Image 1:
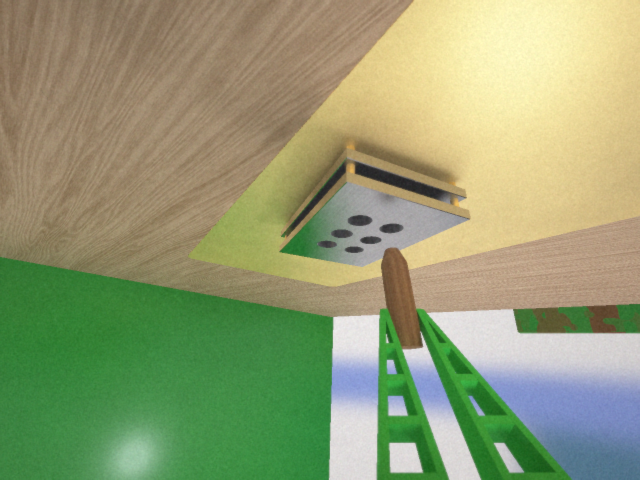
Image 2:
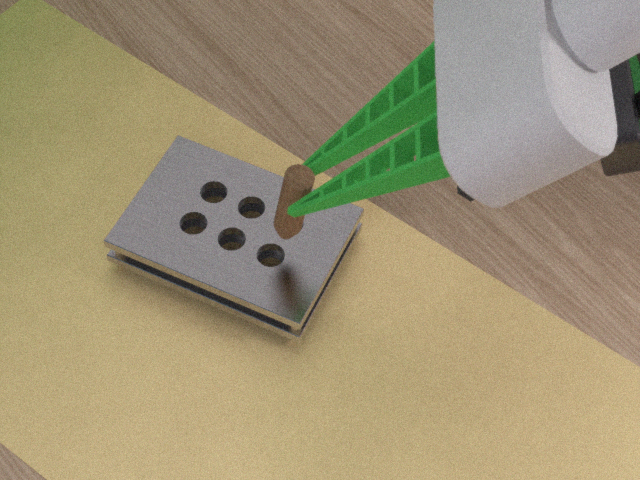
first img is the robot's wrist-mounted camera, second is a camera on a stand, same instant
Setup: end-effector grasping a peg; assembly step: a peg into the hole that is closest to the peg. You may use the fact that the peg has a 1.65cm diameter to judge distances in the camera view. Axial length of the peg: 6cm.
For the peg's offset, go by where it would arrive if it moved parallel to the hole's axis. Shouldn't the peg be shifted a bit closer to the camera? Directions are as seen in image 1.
No

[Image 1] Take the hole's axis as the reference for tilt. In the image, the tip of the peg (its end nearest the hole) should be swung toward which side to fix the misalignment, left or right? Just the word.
right

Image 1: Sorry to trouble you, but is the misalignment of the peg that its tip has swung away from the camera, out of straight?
Yes
